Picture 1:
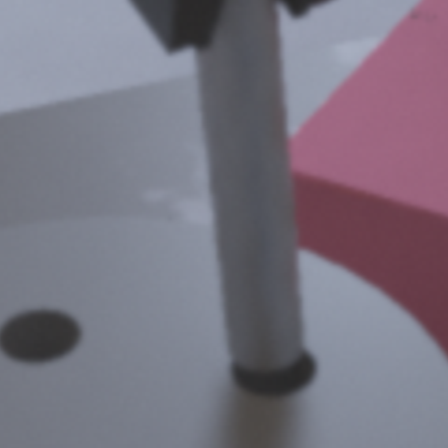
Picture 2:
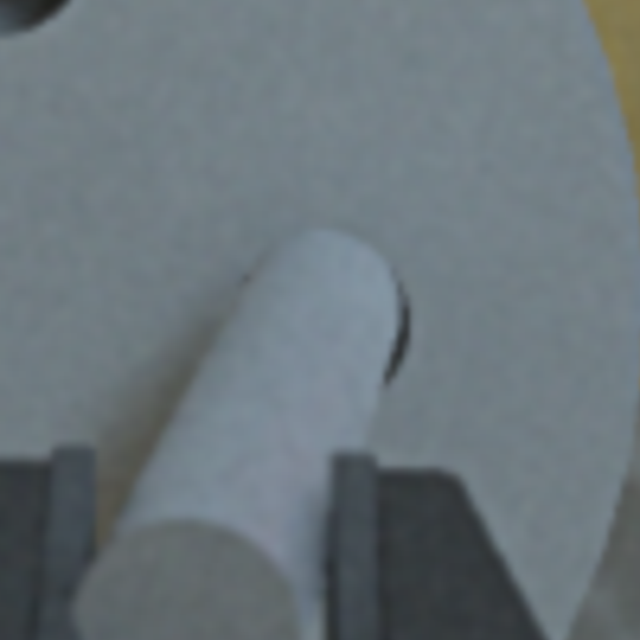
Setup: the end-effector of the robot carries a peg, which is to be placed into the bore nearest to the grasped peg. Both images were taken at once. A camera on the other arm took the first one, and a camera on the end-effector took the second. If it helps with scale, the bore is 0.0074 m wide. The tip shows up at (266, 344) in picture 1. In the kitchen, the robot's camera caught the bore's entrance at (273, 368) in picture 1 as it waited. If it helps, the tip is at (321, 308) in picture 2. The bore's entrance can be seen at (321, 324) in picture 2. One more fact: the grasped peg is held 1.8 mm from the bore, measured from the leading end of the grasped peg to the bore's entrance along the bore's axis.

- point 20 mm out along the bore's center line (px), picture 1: (269, 172)
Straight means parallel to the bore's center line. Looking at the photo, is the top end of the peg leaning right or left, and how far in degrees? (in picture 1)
Left, 3°
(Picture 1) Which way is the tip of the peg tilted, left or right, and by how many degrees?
Right, 3 degrees
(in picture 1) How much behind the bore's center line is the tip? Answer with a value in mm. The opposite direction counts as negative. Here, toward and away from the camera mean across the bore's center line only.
0.9
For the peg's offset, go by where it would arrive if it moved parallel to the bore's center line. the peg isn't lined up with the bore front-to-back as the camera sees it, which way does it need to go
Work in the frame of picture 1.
forward, toward the camera
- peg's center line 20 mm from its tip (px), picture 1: (247, 152)
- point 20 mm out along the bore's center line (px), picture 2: (308, 445)
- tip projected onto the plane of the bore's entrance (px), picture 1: (266, 361)
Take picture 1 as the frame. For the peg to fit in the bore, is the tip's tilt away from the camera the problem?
Yes
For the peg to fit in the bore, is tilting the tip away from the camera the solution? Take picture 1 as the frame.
No
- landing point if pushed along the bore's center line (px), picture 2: (322, 299)
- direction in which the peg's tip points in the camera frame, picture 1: [0.10, 0.78, 0.61]
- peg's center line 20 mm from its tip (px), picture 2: (272, 427)
